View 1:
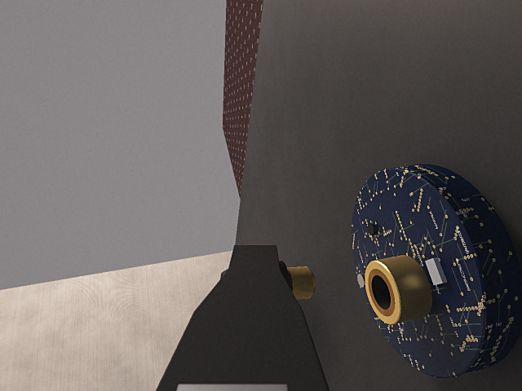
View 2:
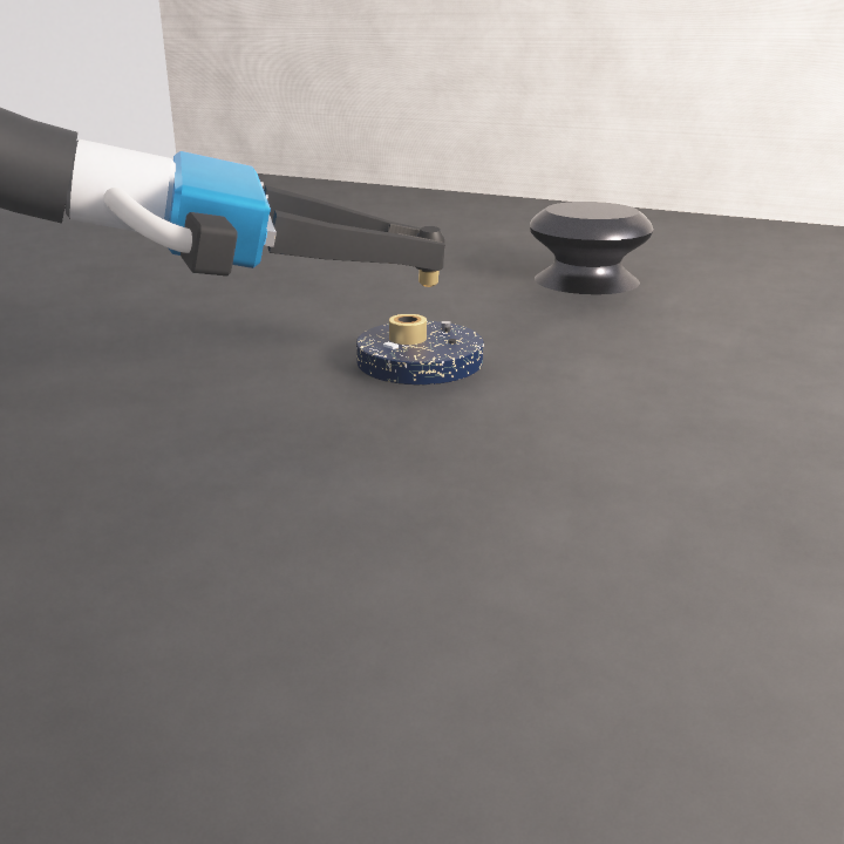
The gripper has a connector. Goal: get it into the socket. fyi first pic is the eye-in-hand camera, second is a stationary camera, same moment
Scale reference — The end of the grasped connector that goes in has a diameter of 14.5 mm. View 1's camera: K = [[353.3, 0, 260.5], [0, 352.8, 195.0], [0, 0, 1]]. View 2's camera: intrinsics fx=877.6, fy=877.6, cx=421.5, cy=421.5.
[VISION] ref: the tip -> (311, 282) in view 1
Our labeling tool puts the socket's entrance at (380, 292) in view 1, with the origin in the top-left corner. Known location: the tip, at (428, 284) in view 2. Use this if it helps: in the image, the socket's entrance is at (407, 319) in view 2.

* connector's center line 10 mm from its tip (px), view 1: (291, 283)
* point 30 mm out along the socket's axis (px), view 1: (317, 305)
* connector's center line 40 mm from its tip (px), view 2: (430, 231)
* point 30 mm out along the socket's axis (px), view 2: (407, 279)
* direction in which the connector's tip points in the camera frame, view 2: [-0.03, 0.85, 0.52]
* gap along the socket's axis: 26.4 mm
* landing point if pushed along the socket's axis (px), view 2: (428, 319)
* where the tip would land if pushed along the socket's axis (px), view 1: (363, 271)

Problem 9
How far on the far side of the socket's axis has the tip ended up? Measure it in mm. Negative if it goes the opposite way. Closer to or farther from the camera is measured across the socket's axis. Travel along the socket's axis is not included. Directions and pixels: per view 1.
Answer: 11.2

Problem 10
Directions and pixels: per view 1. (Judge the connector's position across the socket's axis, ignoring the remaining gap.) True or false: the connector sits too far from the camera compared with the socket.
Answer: True

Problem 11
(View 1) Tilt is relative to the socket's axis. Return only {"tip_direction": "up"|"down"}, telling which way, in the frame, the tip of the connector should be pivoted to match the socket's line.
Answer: {"tip_direction": "up"}

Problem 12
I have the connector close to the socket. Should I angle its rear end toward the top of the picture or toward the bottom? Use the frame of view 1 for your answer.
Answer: Bottom

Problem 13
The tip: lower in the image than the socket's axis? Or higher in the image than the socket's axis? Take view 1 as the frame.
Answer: higher

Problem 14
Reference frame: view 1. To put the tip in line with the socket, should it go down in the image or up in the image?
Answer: down

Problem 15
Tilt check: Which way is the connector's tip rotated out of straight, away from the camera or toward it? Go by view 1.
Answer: The tip is rotated 4° away from the camera.
